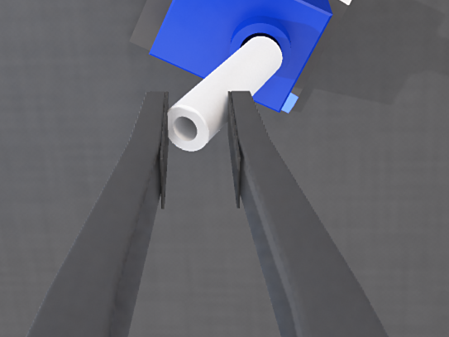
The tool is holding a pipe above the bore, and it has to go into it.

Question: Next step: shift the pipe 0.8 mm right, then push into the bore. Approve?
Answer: No. That move goes the wrong way. Swing the pipe's back end 20.6° right and 2.3° to the near side, pivoting on its leading end. Shift the pipe 0.8 mm left. Then guide it straight in.
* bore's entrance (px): (260, 52)
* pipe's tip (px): (262, 55)
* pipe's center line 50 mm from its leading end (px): (186, 127)
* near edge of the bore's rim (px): (260, 32)
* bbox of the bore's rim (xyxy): [239, 32, 281, 72]
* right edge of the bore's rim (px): (281, 53)
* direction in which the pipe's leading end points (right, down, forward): [0.46, -0.34, 0.82]
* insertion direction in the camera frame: [0.11, -0.33, 0.94]
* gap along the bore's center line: 2.3 mm
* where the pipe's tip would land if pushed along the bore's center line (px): (263, 53)
